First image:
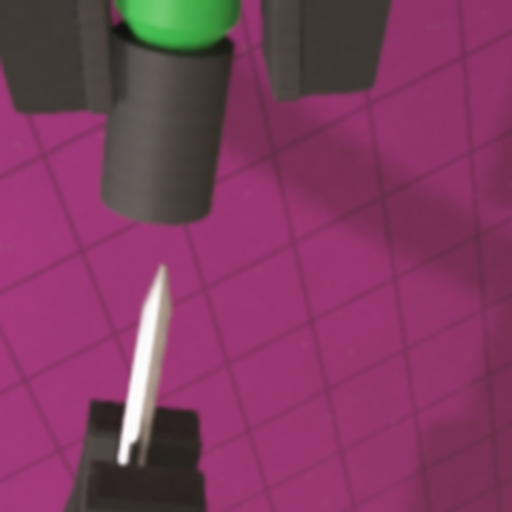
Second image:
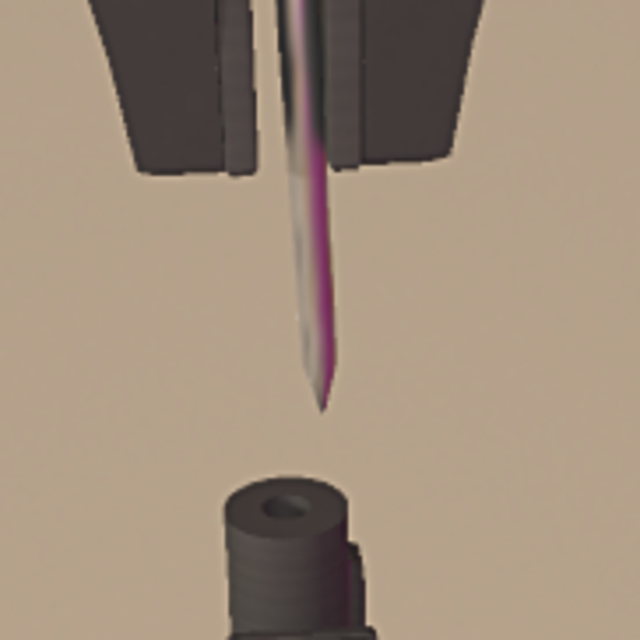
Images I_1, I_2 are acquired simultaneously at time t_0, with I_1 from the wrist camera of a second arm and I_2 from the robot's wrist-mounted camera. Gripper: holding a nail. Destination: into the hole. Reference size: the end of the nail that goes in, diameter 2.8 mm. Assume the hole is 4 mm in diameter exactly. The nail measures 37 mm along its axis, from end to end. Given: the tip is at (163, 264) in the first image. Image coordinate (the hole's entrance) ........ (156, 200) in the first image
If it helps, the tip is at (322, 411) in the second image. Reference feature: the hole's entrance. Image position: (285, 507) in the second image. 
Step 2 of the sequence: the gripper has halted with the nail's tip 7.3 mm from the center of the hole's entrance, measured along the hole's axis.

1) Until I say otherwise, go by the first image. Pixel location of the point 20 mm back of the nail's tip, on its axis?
(133, 446)
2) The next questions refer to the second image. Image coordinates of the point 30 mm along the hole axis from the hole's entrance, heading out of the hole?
(270, 106)
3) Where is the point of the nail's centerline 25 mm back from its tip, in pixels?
(300, 66)
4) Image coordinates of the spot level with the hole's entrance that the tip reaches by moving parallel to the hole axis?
(324, 495)
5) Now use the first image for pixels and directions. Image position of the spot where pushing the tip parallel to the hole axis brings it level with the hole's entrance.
(173, 188)
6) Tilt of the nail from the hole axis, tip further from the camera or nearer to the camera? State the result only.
Further
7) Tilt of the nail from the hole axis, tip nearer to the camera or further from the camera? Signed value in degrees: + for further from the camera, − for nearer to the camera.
3
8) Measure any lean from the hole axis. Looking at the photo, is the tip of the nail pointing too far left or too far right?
It's pointing too far right.
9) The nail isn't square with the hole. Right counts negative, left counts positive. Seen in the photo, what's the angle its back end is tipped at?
2°
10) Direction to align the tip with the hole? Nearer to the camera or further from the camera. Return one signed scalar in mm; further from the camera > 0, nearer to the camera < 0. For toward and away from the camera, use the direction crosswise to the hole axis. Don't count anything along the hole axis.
-3.3
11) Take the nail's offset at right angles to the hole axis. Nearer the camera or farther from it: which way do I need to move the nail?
Nearer the camera.
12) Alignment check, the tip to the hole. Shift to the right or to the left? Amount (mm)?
Left, 1.4 mm
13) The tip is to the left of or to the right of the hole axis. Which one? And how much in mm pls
Right, 1.4 mm
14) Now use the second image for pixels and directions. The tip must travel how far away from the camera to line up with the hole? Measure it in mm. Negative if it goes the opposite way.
-1.7
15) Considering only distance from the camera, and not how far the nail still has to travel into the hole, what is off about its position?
It is too far from the camera
